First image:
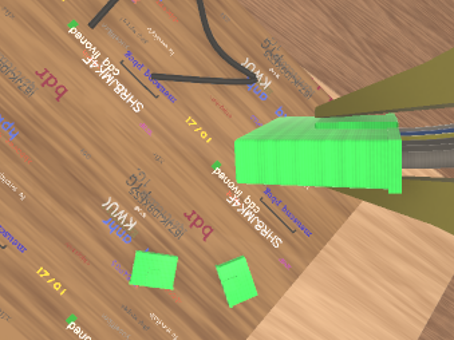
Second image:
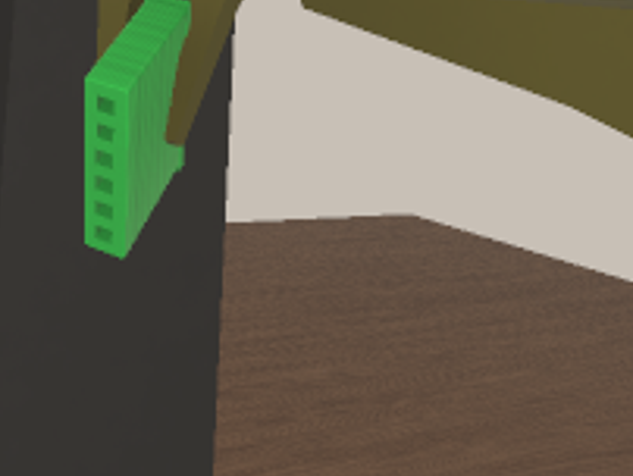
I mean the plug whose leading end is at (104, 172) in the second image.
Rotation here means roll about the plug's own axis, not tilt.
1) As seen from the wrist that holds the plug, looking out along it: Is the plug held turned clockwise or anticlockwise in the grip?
anticlockwise
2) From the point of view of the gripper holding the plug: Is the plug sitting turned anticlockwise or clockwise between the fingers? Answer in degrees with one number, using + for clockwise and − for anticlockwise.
-9.9
